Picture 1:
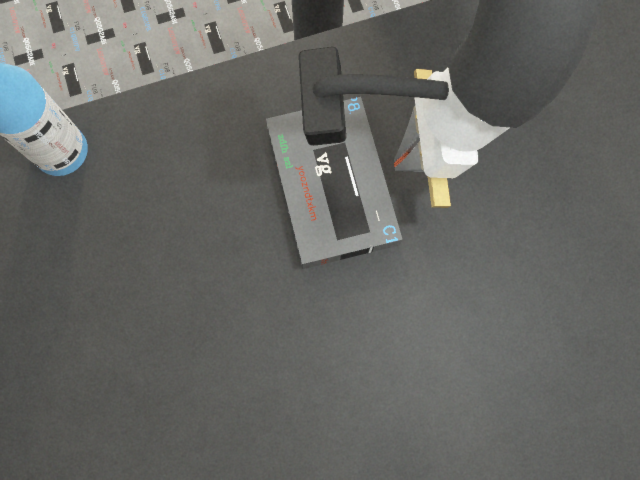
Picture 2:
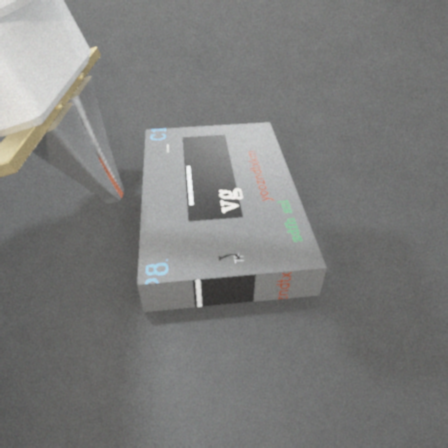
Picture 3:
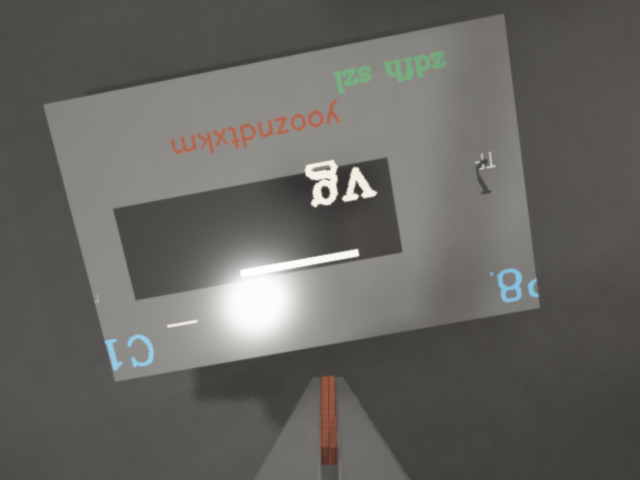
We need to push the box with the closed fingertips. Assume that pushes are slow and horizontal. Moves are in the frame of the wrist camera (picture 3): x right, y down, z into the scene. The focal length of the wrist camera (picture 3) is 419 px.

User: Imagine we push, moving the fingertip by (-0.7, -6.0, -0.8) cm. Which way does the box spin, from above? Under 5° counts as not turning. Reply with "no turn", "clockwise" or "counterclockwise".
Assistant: no turn

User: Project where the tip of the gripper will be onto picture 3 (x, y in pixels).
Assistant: (308, 221)
